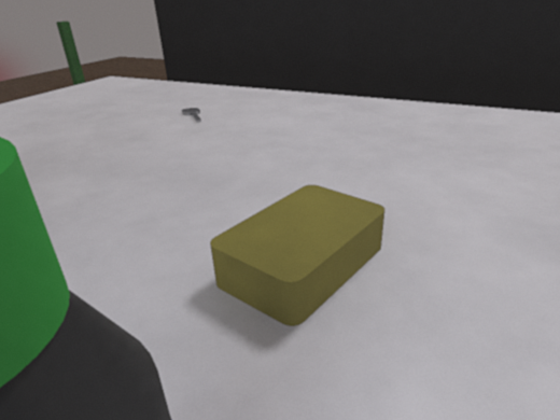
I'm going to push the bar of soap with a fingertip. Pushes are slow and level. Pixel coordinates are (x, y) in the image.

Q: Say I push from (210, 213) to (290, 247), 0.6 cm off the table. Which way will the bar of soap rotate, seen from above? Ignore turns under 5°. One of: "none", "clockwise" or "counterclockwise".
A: none
